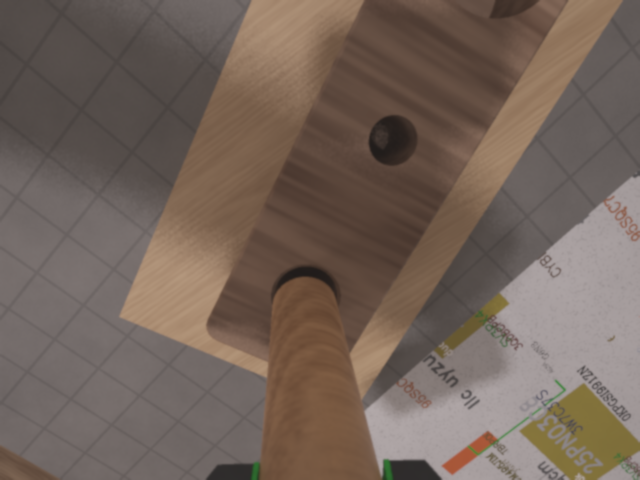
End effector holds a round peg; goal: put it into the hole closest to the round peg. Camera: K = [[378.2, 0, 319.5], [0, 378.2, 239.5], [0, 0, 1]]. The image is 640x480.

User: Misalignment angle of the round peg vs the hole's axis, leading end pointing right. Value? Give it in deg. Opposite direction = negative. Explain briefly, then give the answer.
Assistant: Leading end at (304, 306)
50 mm back along its center line: (313, 408)
If it were straight, that would be at (304, 404)
The difference has a component of 8.9 px right
At about 4.29 px/mm, that's 8.9 / 4.29 = 2.1 mm
Its back end leans asin(2.1 / 50) = 2° that way, so its leading end points left
=> -2
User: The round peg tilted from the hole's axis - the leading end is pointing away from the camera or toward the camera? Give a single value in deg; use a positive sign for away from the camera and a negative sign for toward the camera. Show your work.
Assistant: Leading end at (304, 306)
50 mm back along its center line: (313, 408)
If it were straight, that would be at (304, 404)
The difference has a component of 4.5 px away from the camera
At about 3.55 px/mm, that's 4.5 / 3.55 = 1.3 mm
Its back end leans asin(1.3 / 50) = 1° that way, so its leading end points toward the camera
=> -1
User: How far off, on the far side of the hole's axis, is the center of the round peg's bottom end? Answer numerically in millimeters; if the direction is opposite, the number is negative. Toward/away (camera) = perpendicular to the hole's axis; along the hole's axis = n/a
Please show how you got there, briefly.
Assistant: Leading end at (304, 306), hole at (306, 296)
Gap along the axis ≈ 4.2 mm
Pushed straight in, it lands at (304, 300)
Its miss has a component of 4.0 px away from the camera
Scale that way ≈ 2.47 px/mm
Offset = 4.0 / 2.47 = 1.6 mm
=> +1.6
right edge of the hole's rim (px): (337, 296)
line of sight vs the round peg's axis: 28°
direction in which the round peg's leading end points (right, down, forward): [-0.08, -0.32, 0.95]
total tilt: 3°
